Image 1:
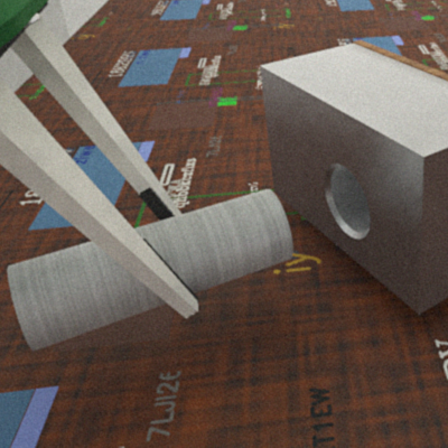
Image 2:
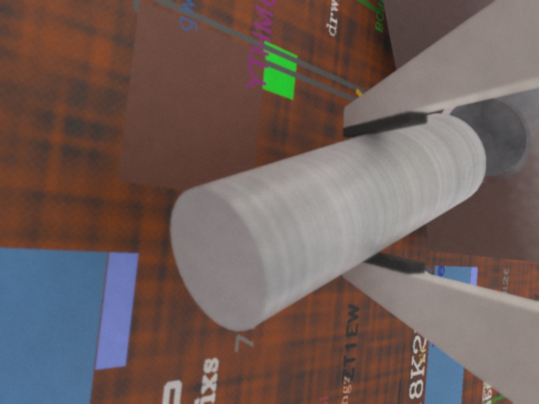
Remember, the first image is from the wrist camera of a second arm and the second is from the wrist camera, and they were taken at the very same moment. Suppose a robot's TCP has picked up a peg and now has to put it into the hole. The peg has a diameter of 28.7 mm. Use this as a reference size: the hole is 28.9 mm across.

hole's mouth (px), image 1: (346, 201)
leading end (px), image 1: (277, 224)
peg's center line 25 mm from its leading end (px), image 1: (214, 244)
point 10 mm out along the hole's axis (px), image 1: (325, 210)
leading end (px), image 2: (439, 160)
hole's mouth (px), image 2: (480, 139)
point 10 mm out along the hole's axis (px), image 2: (468, 148)
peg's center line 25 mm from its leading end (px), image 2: (395, 179)
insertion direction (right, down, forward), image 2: [0.68, -0.38, 0.63]
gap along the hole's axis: 30.4 mm
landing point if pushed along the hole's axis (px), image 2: (479, 131)
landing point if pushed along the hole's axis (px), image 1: (342, 198)
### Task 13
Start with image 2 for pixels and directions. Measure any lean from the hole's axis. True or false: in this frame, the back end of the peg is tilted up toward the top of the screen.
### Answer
True
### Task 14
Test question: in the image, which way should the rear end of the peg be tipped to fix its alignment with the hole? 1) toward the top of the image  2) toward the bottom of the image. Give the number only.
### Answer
2
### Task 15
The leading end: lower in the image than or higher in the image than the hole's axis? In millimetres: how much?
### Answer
2.7 mm higher
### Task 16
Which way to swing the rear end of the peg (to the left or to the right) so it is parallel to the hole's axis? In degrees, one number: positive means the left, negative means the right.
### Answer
-3
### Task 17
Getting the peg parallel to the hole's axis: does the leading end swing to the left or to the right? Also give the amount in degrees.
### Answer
3° left
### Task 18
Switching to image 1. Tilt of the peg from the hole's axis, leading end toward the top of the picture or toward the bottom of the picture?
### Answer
down
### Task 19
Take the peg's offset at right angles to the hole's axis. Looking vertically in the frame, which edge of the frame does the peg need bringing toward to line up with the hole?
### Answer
The bottom edge
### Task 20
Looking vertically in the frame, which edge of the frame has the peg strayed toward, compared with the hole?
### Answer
The top edge
